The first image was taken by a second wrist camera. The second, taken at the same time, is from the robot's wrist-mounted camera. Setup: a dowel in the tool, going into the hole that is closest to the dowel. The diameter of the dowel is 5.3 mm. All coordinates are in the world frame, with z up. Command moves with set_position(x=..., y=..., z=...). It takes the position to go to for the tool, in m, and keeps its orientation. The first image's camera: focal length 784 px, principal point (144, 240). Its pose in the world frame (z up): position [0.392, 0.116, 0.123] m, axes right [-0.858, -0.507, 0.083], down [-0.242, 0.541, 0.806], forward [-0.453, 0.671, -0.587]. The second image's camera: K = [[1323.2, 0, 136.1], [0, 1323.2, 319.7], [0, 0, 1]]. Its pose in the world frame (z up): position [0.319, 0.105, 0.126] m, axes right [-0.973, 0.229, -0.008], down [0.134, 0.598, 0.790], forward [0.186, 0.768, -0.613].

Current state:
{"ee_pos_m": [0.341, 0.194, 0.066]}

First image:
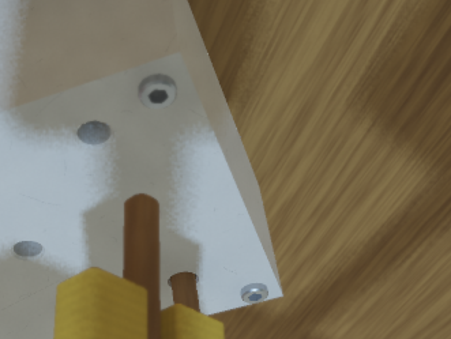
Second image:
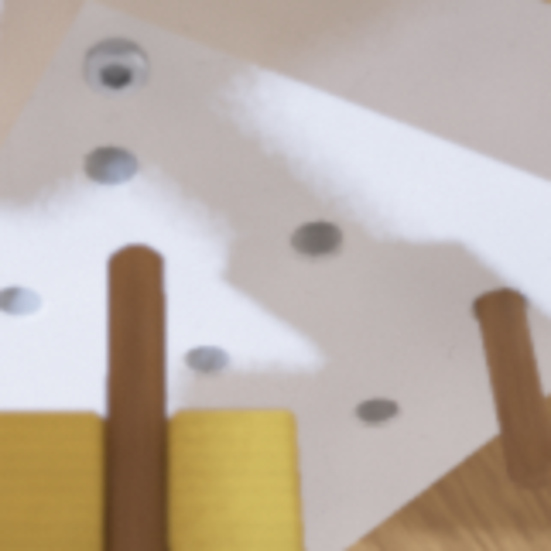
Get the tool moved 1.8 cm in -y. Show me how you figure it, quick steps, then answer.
Now at [0.341, 0.194, 0.066]
Move by [0.000, -0.018, 0.000]
x: 0.341 + 0.000 = 0.341
y: 0.194 - 0.018 = 0.176
z: 0.066 + 0.000 = 0.066
=> set_position(x=0.341, y=0.176, z=0.066)
